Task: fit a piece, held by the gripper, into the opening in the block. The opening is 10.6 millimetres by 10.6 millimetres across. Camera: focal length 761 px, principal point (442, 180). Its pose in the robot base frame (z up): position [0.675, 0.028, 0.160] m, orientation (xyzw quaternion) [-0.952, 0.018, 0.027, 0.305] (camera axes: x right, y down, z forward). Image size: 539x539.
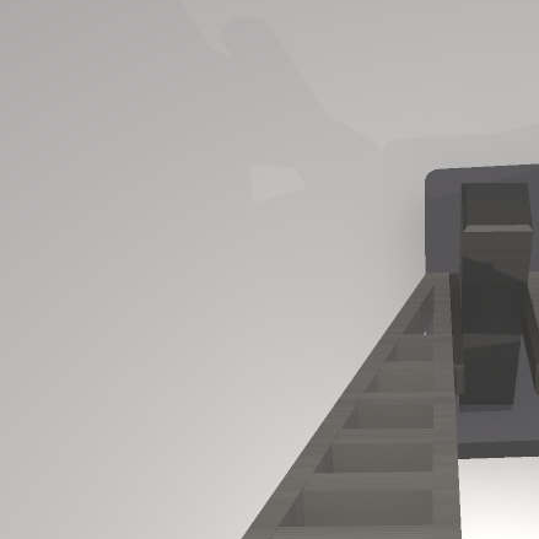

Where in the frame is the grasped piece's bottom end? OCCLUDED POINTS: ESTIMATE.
(484, 382)
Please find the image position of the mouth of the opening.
(484, 385)
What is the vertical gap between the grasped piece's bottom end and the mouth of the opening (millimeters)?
4.9 mm
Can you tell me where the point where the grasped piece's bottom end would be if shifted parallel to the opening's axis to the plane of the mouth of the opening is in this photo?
(485, 391)
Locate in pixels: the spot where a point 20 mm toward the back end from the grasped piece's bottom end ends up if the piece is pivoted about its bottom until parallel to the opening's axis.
(482, 340)
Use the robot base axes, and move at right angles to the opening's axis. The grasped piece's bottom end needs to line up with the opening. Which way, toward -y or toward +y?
+y
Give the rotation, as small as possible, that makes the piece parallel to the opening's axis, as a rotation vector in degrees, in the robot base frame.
[11, -4, 0]
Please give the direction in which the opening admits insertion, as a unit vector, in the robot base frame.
[0.00, 0.00, -1.00]
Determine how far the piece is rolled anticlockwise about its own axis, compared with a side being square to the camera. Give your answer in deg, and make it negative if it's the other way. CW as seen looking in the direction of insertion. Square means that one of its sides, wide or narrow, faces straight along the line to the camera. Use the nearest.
6
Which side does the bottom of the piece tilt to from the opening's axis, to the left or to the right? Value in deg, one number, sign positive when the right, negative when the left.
-3
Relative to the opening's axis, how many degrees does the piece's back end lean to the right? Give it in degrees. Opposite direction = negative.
3
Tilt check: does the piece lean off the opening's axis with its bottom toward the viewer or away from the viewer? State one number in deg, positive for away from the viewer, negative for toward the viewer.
-11
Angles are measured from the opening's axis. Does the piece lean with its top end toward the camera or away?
away
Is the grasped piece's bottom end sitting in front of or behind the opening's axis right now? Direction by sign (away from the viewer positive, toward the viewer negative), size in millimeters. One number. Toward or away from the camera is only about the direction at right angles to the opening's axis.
-1.3
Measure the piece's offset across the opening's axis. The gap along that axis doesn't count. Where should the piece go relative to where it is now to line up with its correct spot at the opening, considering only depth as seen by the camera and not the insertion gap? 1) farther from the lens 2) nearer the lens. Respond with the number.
1
